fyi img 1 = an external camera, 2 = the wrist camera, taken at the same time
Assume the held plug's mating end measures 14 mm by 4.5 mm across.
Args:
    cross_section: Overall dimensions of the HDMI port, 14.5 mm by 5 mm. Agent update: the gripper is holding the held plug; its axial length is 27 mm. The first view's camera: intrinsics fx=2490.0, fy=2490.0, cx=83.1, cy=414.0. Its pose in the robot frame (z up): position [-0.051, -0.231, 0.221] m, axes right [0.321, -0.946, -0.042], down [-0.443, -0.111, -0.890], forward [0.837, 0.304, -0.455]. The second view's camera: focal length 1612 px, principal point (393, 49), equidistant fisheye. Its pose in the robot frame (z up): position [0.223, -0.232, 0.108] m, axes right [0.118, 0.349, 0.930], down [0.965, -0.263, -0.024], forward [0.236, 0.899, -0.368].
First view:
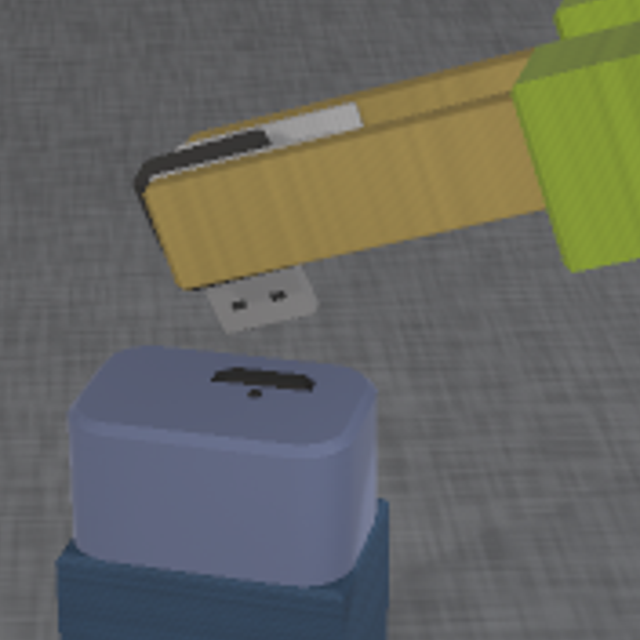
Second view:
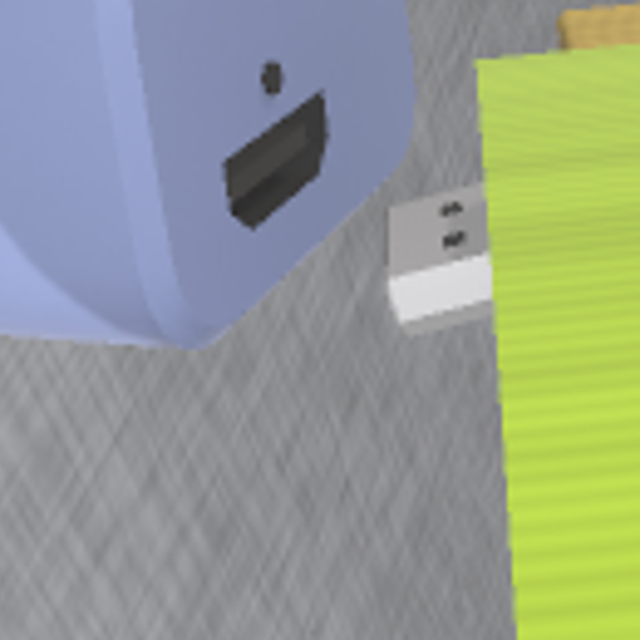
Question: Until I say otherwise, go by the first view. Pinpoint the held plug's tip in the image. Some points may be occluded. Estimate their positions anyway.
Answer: (274, 316)
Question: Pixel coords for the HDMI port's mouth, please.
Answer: (265, 378)
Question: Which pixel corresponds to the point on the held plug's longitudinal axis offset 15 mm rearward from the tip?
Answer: (232, 229)
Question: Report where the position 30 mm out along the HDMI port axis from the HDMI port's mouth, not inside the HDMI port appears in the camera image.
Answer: (263, 179)
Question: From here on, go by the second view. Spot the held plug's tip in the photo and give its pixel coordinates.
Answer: (394, 275)
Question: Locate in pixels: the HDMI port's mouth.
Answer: (281, 162)
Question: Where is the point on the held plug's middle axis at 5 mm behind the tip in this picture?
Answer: (473, 254)
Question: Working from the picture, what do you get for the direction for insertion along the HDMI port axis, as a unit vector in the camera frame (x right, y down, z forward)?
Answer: [-0.93, 0.02, 0.37]
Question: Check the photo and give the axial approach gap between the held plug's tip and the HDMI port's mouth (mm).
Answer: 6.2
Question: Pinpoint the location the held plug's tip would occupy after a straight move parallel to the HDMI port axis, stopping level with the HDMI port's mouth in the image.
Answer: (302, 272)
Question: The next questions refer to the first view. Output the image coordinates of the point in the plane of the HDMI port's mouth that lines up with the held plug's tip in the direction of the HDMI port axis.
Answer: (274, 355)
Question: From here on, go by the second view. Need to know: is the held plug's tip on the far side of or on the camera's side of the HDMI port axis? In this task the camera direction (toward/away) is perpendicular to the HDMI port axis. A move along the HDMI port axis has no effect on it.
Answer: far side
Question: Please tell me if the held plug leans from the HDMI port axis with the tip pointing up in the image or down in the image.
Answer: down
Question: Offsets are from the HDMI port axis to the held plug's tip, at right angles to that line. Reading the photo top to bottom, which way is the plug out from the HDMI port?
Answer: Toward the bottom
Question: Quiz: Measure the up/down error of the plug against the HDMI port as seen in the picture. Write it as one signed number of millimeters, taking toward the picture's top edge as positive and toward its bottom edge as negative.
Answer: -6.7 mm
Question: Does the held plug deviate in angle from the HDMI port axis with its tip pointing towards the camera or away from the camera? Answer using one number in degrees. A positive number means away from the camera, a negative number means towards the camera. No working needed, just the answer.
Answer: -16.6
